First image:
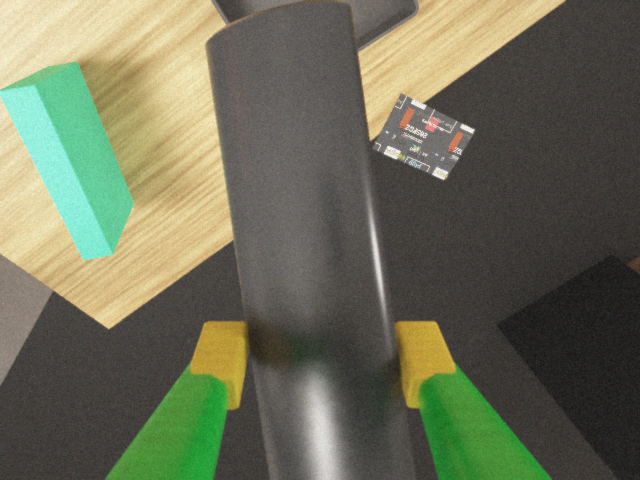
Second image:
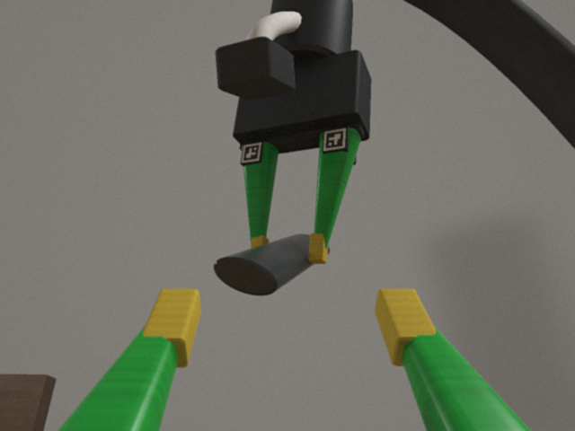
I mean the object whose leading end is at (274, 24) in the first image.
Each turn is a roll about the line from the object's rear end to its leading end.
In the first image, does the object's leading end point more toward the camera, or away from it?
Away
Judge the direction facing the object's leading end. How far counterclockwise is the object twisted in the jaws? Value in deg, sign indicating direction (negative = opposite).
-20
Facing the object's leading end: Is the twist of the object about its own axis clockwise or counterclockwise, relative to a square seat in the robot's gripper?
Clockwise
